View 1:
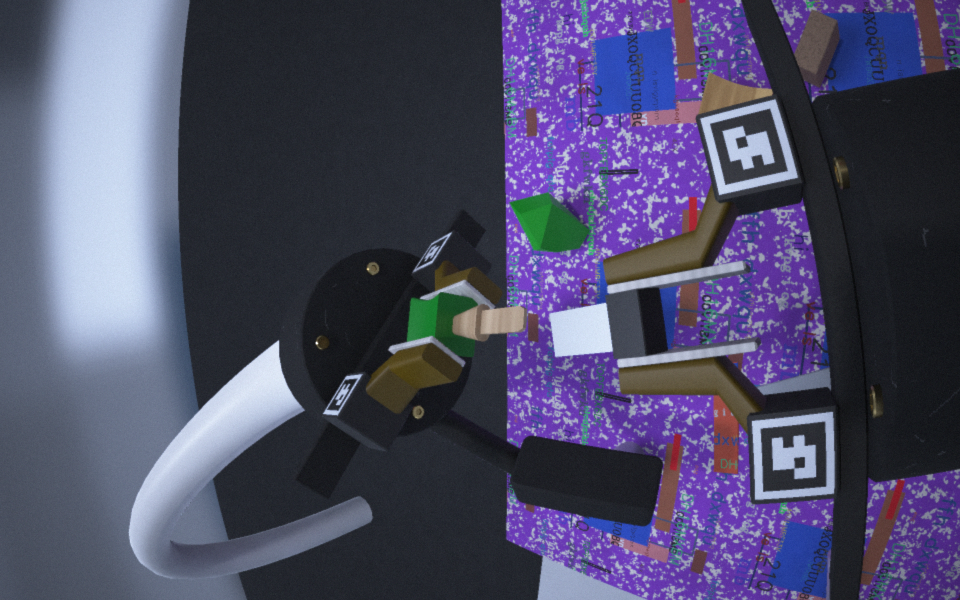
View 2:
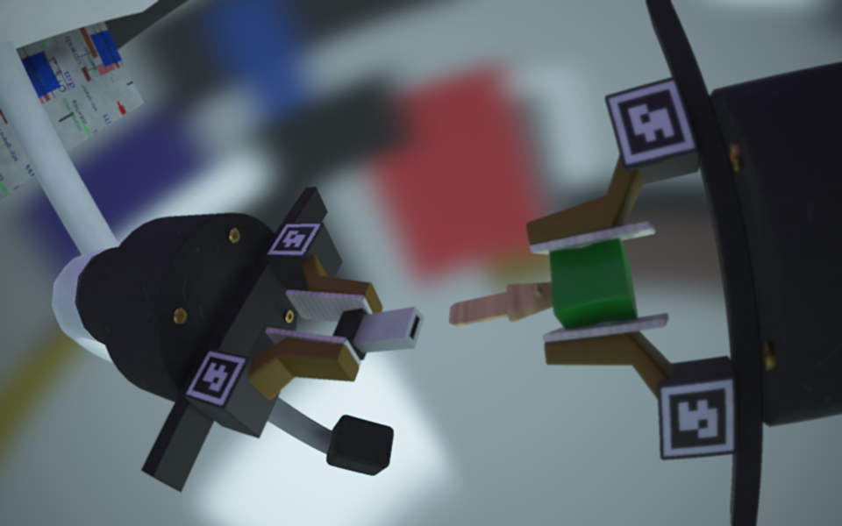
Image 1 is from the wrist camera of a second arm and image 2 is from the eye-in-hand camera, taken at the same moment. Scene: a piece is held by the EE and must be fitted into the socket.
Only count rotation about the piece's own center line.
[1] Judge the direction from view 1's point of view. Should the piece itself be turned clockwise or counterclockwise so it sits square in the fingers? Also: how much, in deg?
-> clockwise, 29°
